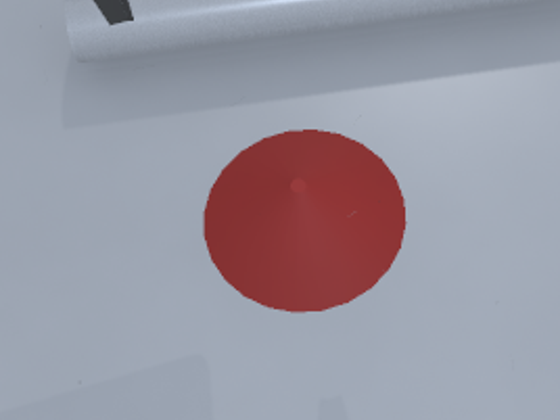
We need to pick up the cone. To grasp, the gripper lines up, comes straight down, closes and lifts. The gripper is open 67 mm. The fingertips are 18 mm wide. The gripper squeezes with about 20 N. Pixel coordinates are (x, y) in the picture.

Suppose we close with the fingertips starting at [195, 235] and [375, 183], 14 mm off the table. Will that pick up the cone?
No.
